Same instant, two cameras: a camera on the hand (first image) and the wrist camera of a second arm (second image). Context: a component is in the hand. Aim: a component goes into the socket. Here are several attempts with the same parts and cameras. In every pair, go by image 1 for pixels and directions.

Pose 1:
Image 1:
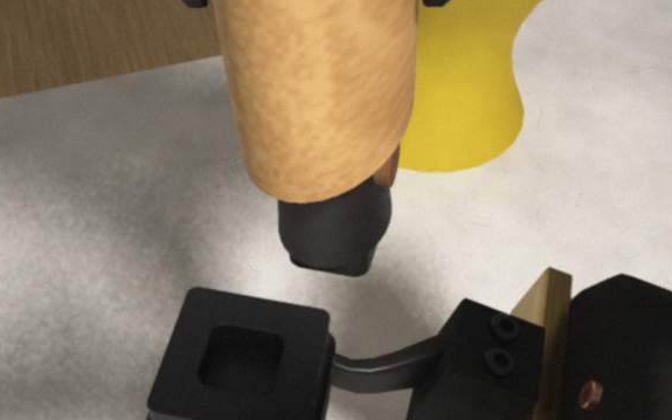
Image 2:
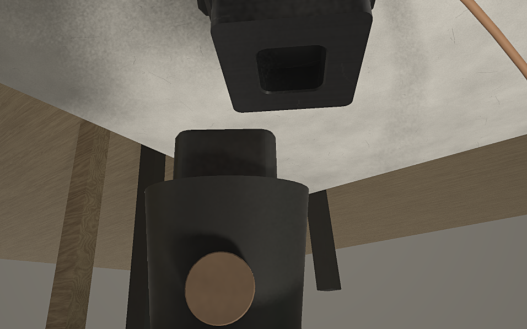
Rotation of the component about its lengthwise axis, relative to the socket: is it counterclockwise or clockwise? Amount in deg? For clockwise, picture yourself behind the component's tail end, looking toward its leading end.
clockwise, 6 degrees
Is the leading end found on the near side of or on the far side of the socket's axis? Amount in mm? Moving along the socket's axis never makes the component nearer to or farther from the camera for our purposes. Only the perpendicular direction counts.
far side, 6.1 mm
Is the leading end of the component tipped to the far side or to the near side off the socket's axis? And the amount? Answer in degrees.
near side, 1 degree
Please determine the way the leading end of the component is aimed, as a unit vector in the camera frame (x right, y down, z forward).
[0.12, 0.63, 0.77]

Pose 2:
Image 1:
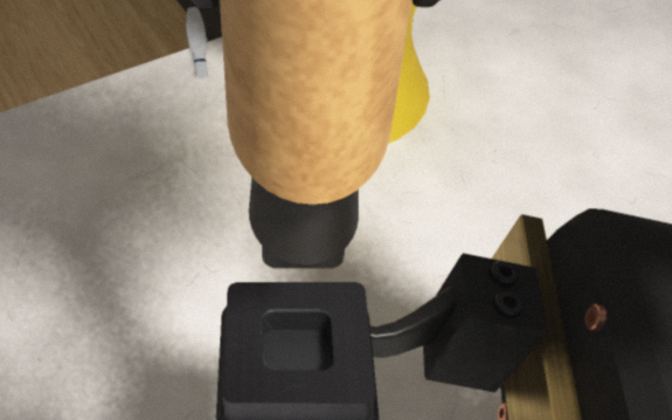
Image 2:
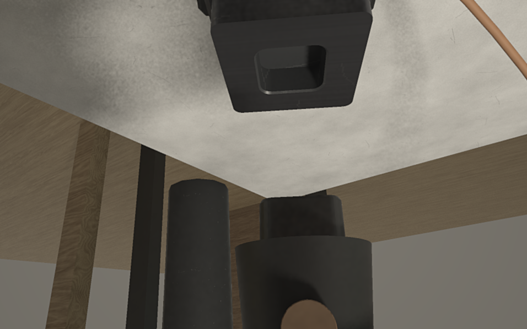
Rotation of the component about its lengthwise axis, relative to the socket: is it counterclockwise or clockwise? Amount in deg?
0 degrees
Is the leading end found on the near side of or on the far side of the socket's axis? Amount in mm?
0.0 mm
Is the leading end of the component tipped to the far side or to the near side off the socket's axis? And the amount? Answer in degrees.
0 degrees
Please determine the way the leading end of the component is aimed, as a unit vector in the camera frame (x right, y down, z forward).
[0.01, 0.61, 0.79]

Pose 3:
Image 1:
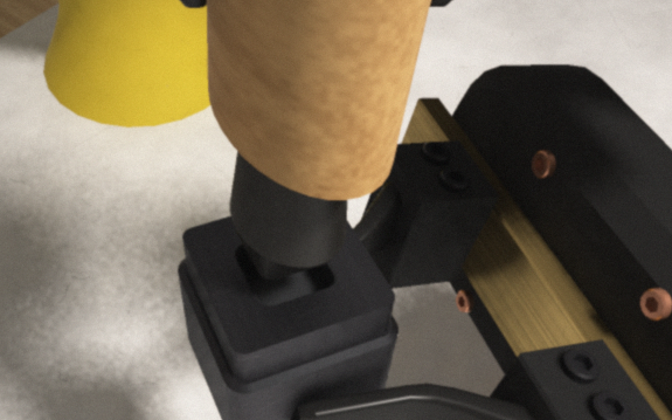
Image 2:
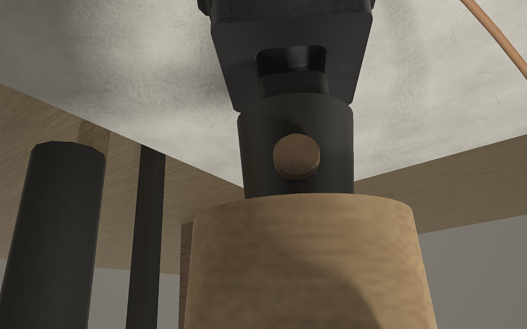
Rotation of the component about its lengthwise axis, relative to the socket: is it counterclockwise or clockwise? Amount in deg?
counterclockwise, 1 degree
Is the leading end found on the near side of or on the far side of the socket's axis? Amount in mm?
near side, 0.1 mm
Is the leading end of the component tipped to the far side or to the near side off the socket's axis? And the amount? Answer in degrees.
near side, 2 degrees
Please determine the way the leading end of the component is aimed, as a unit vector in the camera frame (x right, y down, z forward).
[-0.05, 0.63, 0.78]

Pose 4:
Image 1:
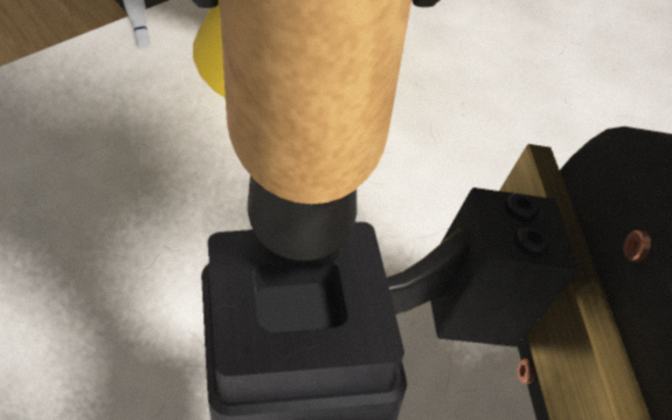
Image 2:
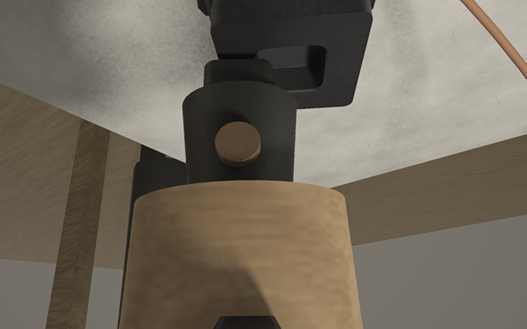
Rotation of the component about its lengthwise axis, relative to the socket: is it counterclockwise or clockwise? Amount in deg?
clockwise, 6 degrees
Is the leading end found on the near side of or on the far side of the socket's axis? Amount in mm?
far side, 9.1 mm
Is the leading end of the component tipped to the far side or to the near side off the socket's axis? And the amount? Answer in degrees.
far side, 1 degree
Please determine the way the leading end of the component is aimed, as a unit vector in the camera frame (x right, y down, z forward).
[0.00, 0.59, 0.81]
